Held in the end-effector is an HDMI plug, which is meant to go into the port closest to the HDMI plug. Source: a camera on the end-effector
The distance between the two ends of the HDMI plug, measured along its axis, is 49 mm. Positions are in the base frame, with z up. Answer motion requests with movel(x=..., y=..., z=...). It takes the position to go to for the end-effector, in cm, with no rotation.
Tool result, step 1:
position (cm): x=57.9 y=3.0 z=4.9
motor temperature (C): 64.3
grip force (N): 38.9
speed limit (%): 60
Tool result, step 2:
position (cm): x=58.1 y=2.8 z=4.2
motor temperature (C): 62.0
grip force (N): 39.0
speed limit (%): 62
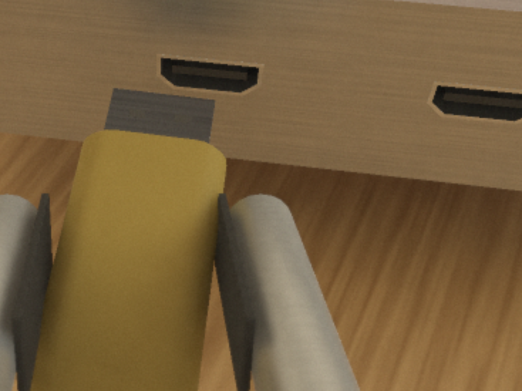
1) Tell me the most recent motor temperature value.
62.0 C

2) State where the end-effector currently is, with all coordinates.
x=58.1 y=2.8 z=4.2
